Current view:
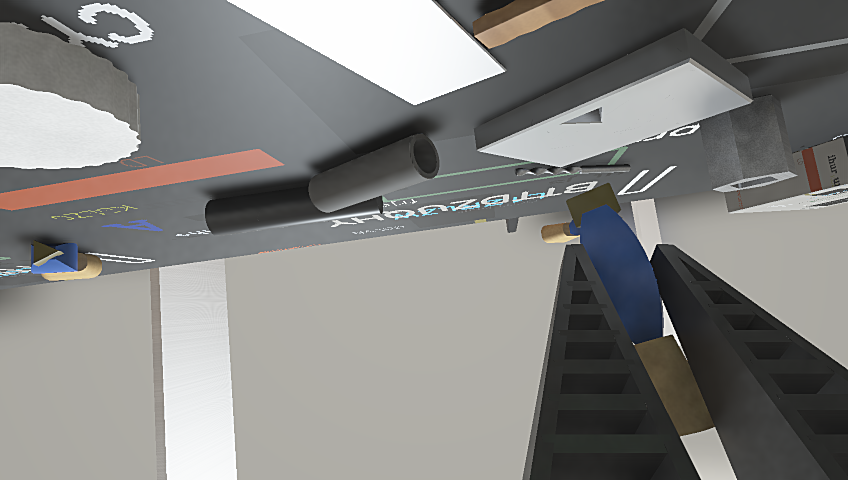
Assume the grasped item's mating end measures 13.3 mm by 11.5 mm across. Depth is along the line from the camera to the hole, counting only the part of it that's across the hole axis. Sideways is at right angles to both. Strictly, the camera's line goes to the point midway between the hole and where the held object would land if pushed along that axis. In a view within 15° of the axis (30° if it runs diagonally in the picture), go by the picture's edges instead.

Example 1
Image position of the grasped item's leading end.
(589, 194)
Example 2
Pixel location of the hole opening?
(588, 118)
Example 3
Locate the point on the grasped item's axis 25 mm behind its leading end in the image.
(620, 271)
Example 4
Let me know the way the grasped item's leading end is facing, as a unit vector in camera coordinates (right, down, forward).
[-0.26, -0.91, 0.32]
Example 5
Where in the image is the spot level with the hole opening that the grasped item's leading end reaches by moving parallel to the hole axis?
(576, 117)
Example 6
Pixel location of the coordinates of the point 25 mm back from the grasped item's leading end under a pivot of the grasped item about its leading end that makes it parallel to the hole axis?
(602, 276)
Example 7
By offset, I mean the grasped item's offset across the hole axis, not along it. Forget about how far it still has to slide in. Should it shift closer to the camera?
No
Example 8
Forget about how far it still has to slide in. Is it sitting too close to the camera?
Yes
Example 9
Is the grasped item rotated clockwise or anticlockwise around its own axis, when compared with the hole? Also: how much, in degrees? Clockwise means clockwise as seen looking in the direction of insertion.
22 deg clockwise
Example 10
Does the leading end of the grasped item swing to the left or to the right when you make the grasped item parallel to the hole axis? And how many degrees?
12 deg right
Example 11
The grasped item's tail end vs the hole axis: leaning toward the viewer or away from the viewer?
toward
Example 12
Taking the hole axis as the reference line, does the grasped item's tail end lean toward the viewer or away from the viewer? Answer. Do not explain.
toward
